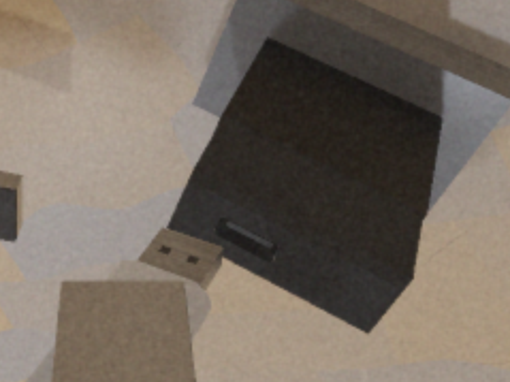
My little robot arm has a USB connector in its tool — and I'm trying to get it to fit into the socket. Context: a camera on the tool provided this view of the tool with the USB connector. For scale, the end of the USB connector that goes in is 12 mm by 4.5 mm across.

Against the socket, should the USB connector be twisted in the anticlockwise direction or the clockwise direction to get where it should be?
clockwise

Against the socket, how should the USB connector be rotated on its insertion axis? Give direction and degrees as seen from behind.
Clockwise 18°

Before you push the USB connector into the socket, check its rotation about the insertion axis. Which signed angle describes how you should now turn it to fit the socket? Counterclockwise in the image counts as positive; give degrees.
-18°

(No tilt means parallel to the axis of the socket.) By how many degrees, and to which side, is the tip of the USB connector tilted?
5° to the right

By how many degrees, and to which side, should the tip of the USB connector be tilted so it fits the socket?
5° to the left

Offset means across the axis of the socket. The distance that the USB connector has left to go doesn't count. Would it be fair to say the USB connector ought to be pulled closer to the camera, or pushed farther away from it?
pushed

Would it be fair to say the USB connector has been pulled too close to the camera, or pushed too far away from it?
pulled

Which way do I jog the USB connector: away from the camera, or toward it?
away

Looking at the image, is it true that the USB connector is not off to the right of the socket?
Yes

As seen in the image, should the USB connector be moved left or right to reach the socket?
Right
